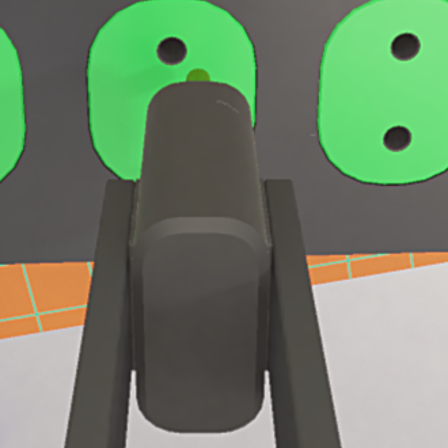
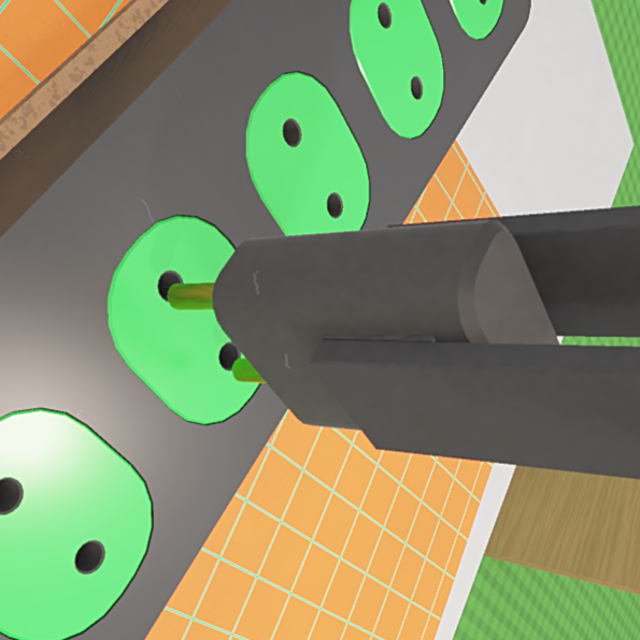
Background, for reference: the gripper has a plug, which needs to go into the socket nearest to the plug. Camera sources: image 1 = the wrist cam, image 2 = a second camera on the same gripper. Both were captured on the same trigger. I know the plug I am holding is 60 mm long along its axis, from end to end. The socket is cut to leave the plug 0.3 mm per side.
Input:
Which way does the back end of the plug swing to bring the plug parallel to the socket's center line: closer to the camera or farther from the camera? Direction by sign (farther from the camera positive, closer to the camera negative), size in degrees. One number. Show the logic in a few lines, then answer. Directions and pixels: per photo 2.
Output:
If it were straight, the plug would be seen about 41° from end-on
It's seen about 42° from end-on
Its back end leans 42 - 41 = 1° farther from the camera, so its tip points closer to the camera
Answer: -1
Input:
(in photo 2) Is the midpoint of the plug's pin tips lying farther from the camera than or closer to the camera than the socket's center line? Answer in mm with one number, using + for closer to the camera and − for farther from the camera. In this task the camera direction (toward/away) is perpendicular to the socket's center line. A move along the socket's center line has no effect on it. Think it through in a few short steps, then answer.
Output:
Photo 2: tip at [209, 335], socket at [201, 322]
Photo 1: tip at [198, 126], socket at [172, 98]
Let g be the gap along the axis, d the offset away from photo 2's camera, and s the offset downward in photo 2
s ≈ 2.0 mm
In photo 2 it looks 1.4 mm out along the axis: 0.65 g + 0.76 d - 0.01 s = 1.4
In photo 1 it looks 5.4 mm out along the axis: 0.4 g - 0.75 d - 0.52 s = 5.4
Solving: g = 7.5 mm, d = -4.6 mm
Answer: 4.6
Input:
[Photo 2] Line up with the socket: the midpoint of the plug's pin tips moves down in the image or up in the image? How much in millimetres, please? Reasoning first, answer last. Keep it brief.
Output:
Tip at [209, 335], socket at [201, 322]
Gap along the axis ≈ 7.5 mm
Pushed straight in, it lands at [180, 332]
Its miss has a component of 11.3 px down in the image
Scale that way ≈ 5.53 px/mm
Offset = 11.3 / 5.53 = 2.0 mm
Answer: 2.0 mm up
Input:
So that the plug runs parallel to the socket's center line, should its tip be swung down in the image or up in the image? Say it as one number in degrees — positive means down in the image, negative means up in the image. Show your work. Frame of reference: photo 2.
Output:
Tip at [209, 335]
50 mm back along its center line: [460, 339]
If it were straight, that would be at [455, 357]
The difference has a component of 18.1 px up in the image
At about 7.25 px/mm, that's 18.1 / 7.25 = 2.5 mm
Its back end leans asin(2.5 / 50) = 3° that way, so its tip points down in the image
Answer: -3
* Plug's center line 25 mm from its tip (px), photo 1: [198, 196]
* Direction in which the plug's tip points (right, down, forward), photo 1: [0.00, -0.40, 0.92]
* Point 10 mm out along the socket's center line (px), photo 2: [239, 325]
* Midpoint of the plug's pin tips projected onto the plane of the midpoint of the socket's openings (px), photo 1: [195, 109]
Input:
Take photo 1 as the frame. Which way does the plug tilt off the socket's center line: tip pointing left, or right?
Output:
Right
